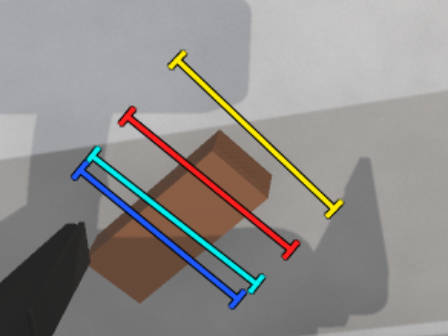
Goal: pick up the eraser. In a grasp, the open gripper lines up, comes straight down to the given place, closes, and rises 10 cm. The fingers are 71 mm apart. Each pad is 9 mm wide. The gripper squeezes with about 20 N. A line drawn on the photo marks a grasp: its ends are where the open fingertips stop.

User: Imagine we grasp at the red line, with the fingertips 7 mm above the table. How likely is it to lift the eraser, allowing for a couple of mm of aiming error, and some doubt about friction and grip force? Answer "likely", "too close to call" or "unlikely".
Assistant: likely
